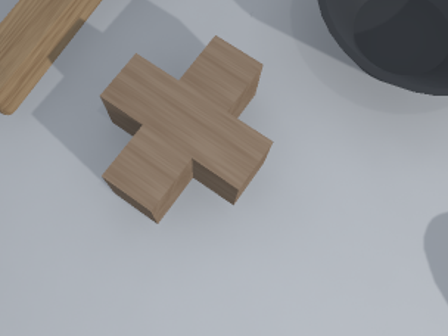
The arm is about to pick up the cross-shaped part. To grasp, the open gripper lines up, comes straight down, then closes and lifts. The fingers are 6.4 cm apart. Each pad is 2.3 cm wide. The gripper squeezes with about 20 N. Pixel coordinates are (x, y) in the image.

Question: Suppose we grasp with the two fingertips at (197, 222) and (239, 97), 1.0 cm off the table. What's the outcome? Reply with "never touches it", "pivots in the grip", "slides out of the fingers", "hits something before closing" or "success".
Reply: hits something before closing
